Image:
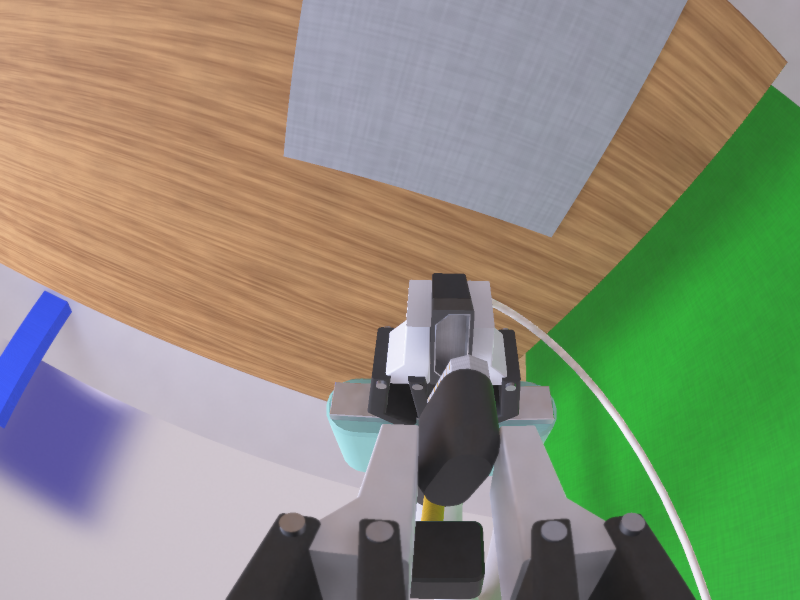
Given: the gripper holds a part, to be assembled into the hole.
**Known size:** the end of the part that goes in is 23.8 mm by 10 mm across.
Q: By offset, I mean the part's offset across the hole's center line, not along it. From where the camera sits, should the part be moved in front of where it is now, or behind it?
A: in front
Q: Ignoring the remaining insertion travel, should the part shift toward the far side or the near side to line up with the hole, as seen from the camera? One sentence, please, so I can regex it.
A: It should shift toward the near side.
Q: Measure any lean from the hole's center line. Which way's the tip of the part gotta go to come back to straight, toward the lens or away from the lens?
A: Away
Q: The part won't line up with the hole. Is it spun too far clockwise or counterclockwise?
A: It's spun 22.9° too far clockwise.
